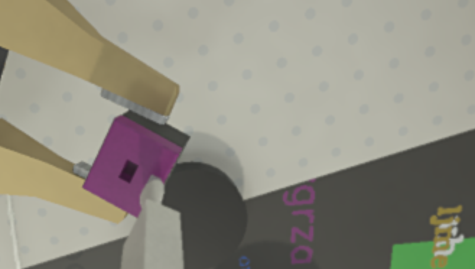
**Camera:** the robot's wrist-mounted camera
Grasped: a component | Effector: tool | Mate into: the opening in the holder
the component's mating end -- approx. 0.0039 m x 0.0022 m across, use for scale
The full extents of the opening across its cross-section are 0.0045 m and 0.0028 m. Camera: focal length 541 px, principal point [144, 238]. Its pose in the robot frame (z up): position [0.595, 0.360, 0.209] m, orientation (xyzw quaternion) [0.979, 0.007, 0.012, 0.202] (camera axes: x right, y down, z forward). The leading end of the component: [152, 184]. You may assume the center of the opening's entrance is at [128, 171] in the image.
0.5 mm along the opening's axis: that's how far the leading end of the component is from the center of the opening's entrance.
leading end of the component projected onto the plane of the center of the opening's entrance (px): [152, 183]
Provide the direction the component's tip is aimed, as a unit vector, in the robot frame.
[0.04, 0.11, -0.99]
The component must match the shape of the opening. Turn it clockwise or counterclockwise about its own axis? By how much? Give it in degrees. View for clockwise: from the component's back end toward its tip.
1° clockwise
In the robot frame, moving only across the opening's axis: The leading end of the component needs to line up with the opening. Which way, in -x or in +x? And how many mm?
5 mm -x
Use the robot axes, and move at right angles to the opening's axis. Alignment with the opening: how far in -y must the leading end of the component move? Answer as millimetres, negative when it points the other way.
-2
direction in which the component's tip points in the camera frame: [0.02, -0.49, 0.87]
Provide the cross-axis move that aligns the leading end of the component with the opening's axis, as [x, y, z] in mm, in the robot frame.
[-5.1, 2.2, -1.2]
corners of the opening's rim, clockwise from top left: [127, 159], [138, 165], [129, 183], [118, 177]
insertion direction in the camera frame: [0.19, -0.33, 0.92]
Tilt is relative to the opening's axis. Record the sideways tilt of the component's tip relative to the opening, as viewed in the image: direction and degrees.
Left, 10°
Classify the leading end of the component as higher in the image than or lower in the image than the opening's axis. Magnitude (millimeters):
2 mm lower
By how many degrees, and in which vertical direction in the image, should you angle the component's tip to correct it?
10° down
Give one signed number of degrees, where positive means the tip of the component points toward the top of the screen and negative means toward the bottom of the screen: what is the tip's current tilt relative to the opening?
10
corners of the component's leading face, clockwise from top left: [151, 174], [161, 178], [153, 194], [143, 190]
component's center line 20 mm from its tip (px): [150, 230]
